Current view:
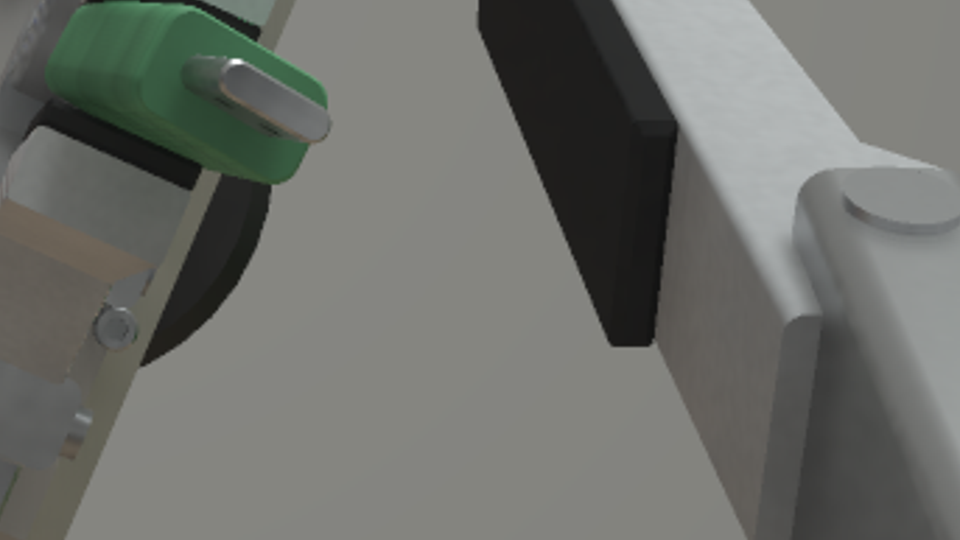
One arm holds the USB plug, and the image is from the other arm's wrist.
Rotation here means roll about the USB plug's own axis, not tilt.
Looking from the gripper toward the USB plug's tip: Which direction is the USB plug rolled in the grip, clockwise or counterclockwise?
Counterclockwise

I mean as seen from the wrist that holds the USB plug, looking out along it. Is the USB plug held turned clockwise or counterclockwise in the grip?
Counterclockwise

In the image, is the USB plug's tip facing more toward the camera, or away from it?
Toward
